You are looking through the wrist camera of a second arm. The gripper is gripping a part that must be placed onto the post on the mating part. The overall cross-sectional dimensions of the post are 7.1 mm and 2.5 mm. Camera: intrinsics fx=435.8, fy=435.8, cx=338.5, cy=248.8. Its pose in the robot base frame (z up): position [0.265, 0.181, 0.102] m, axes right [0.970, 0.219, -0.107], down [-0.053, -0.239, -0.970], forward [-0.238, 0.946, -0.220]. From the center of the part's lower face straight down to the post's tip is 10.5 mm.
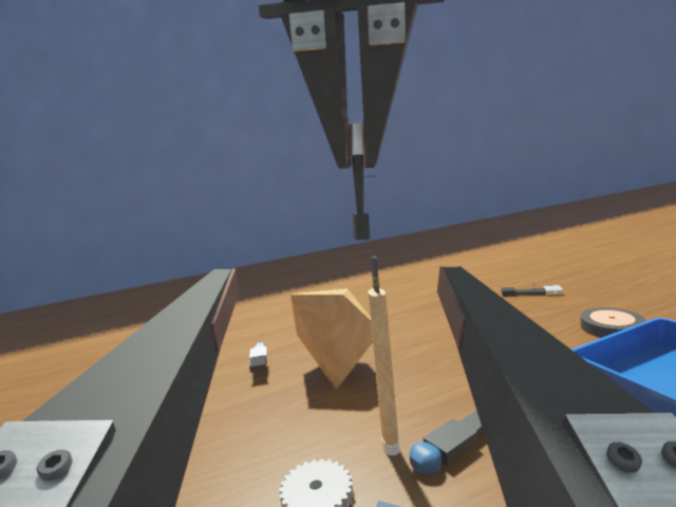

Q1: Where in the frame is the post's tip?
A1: (373, 257)
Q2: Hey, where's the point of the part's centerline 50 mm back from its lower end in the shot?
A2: (357, 151)
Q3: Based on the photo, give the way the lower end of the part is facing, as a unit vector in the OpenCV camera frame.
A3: [0.06, 0.99, 0.10]
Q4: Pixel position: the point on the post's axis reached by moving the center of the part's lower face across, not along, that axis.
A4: (371, 239)
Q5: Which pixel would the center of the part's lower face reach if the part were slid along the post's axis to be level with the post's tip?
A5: (363, 256)
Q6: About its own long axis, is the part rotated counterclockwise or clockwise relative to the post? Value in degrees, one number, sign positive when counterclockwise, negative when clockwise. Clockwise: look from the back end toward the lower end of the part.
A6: -6
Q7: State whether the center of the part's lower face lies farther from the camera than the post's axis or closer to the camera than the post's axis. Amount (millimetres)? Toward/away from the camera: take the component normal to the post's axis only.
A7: Hard to tell from this view: somewhere between 4.0 mm closer and 7.0 mm farther. I'd look again from closer, or from another side.
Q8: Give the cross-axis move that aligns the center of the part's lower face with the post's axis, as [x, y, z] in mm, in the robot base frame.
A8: [6.4, -3.0, 0.0]
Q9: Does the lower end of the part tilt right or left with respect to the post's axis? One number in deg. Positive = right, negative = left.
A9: -2
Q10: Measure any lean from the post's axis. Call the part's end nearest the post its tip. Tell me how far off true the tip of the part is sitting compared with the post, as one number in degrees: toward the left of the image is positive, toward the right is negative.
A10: 2°
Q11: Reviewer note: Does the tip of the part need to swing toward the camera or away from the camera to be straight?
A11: The tip needs to swing 7° away from the camera.
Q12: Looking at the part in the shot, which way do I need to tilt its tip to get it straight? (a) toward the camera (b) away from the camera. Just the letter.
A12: b
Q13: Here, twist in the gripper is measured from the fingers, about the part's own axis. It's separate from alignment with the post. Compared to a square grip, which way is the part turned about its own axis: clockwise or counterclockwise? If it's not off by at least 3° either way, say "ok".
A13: Counterclockwise
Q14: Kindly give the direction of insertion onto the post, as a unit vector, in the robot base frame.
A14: [0.00, 0.00, -1.00]
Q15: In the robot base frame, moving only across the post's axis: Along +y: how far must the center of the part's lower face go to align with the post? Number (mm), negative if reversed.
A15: -3.0
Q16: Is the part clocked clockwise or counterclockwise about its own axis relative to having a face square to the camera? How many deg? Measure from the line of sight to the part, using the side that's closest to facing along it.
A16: Counterclockwise, 10°
